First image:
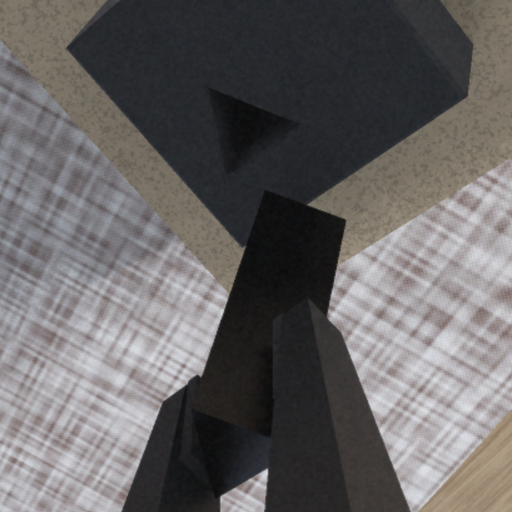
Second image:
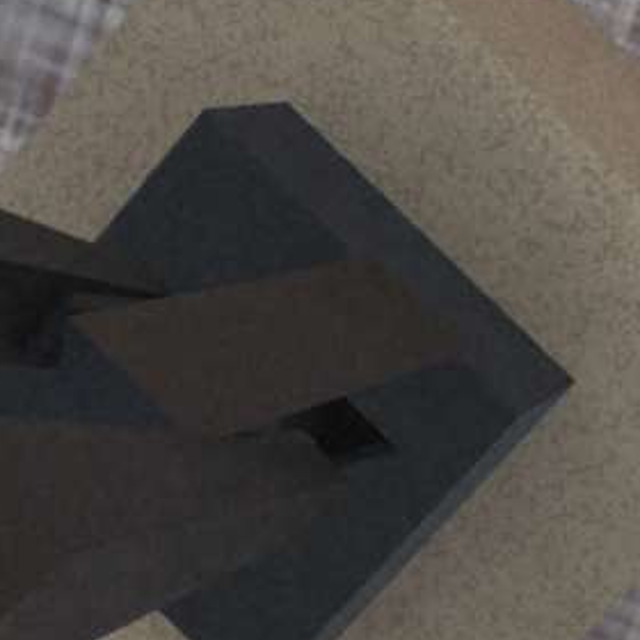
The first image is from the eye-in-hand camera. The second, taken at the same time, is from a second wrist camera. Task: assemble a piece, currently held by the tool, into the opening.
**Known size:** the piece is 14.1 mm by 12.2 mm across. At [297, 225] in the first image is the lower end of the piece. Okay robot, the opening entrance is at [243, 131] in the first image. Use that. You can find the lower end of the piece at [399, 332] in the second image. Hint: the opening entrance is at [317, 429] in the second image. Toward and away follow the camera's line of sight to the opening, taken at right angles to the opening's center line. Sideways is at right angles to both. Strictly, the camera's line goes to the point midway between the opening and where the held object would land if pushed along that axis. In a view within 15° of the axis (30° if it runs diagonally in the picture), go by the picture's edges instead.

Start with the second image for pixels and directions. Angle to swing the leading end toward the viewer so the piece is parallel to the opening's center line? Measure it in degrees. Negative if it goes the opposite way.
-1
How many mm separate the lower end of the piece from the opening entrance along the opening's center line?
6.6 mm
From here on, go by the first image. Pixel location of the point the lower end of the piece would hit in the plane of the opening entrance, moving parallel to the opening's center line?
[303, 207]
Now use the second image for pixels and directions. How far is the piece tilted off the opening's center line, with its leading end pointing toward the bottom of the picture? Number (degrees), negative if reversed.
2
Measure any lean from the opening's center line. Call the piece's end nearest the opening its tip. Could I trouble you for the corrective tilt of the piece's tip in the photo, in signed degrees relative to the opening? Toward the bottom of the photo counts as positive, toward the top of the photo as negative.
-2°
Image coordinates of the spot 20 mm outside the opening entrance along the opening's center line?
[242, 465]
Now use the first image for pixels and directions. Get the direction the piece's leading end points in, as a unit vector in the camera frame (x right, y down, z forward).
[0.22, -0.54, 0.81]
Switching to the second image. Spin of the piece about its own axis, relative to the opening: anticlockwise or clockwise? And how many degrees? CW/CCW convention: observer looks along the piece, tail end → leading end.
anticlockwise, 1°
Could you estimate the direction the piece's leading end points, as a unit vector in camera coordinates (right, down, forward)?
[0.22, -0.14, 0.97]
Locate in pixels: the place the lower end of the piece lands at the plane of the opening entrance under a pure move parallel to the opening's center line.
[420, 324]
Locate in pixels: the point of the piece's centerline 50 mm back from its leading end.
[174, 398]
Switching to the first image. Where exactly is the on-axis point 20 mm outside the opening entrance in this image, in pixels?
[218, 185]
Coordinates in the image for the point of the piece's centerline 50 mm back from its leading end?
[250, 398]
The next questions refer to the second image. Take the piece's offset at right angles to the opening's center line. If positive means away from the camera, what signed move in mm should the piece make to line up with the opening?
+15.5 mm
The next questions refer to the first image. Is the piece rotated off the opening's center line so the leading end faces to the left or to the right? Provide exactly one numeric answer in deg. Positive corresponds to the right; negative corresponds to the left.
-1
